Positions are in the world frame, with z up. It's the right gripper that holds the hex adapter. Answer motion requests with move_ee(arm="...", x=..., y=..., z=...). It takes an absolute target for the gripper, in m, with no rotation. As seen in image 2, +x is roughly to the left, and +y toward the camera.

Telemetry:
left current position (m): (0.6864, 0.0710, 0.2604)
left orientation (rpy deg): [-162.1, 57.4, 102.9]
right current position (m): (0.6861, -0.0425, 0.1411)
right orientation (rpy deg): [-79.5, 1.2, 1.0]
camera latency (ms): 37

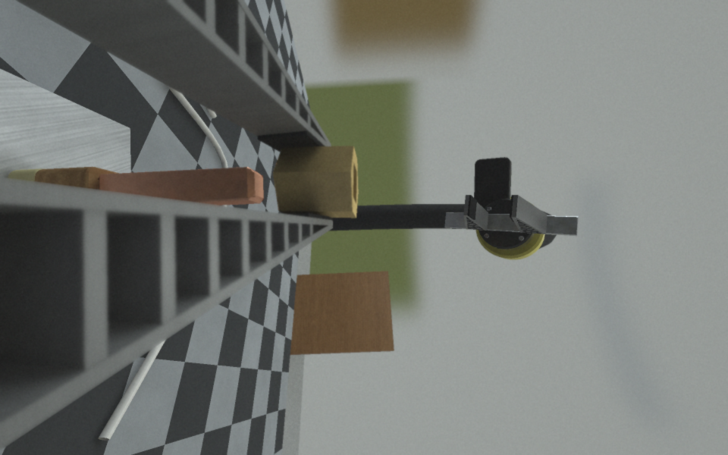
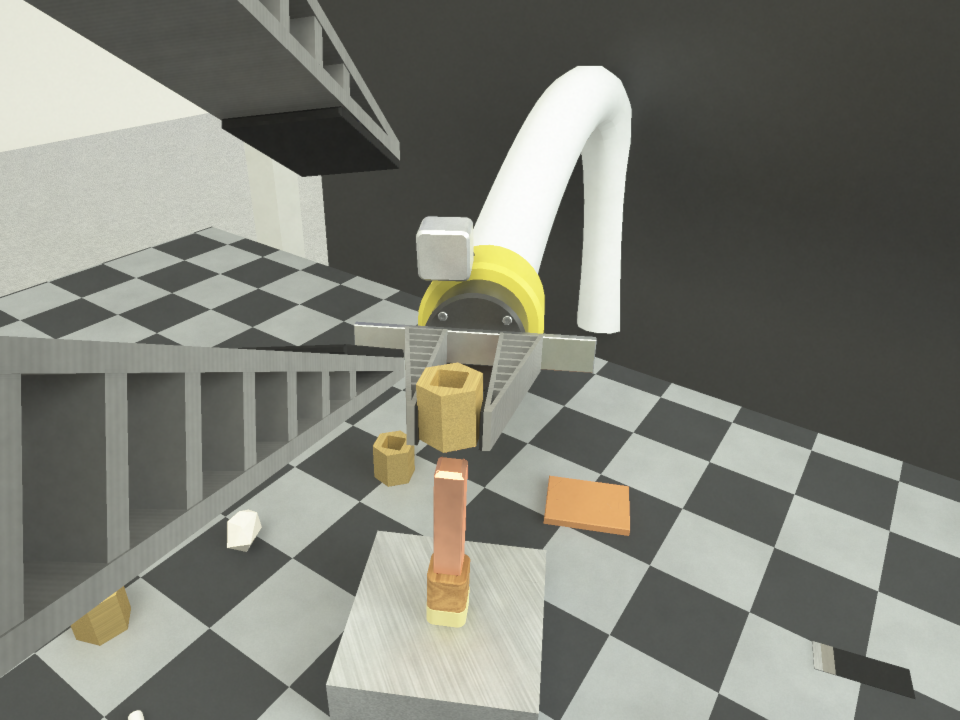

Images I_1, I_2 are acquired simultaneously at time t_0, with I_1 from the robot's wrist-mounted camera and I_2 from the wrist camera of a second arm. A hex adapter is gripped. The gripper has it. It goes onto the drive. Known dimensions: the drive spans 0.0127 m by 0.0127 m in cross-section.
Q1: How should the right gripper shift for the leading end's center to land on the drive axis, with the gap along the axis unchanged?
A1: move_ee(arm="right", x=0.6853, y=-0.0376, z=0.1411)
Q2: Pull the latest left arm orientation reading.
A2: [-162.1, 57.4, 102.9]
